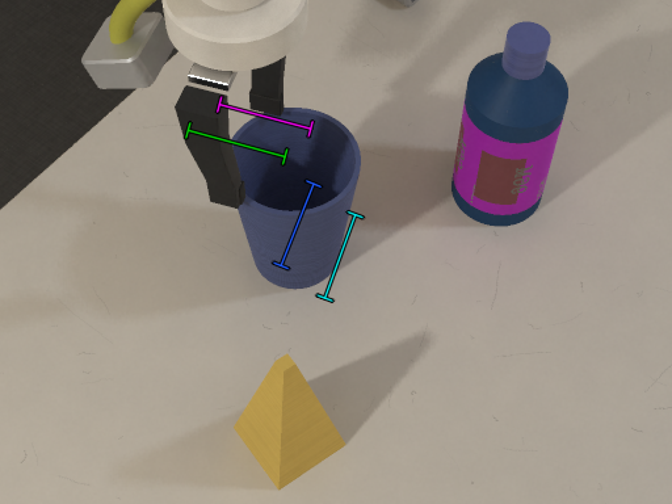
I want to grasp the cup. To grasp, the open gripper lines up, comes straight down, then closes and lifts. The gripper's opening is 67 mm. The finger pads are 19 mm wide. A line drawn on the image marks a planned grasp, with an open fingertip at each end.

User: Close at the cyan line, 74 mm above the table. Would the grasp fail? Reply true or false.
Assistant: true
